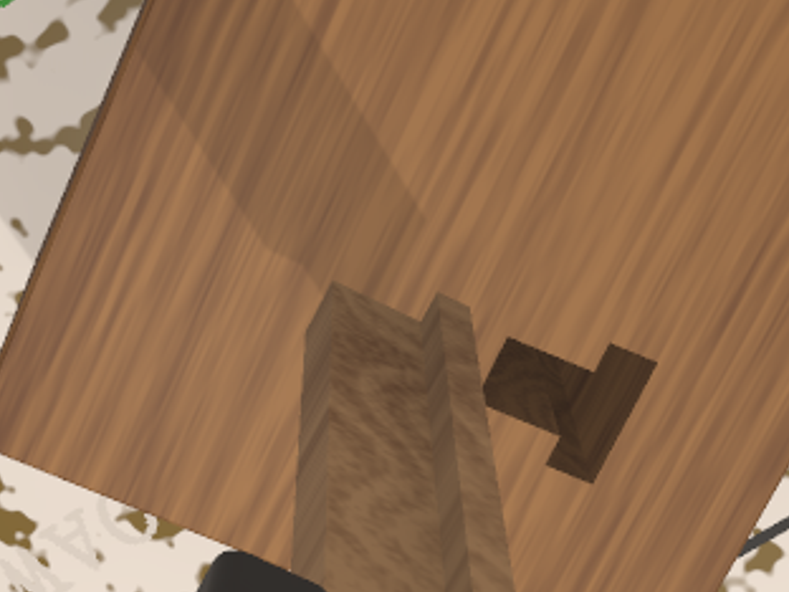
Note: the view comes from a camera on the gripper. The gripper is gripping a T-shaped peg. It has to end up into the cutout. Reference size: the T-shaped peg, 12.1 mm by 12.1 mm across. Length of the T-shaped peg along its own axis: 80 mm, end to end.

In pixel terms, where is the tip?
(378, 334)
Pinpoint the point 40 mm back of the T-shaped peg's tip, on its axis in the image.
(386, 549)
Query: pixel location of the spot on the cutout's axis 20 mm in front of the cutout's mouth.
(586, 498)
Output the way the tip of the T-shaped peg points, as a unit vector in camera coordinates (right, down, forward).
[0.09, -0.27, 0.96]
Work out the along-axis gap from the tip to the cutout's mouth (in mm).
5.2 mm
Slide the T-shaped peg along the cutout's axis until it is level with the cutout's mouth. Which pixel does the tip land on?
(377, 312)
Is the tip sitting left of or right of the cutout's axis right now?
left
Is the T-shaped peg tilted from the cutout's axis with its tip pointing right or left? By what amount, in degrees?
right, 1 deg
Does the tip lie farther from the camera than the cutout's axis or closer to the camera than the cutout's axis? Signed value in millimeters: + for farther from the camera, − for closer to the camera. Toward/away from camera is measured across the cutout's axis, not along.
-11.5
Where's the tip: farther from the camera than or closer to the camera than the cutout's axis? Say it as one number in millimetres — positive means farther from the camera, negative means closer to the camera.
-11.5
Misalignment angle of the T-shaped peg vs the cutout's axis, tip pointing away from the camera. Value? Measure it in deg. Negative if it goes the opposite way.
+1
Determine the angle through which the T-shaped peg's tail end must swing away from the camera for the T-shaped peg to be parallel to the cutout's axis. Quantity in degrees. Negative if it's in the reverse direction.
+1
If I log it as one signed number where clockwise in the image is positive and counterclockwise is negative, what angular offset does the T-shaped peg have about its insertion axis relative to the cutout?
3°
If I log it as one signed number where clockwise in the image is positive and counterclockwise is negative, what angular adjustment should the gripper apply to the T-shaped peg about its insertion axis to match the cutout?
-3°
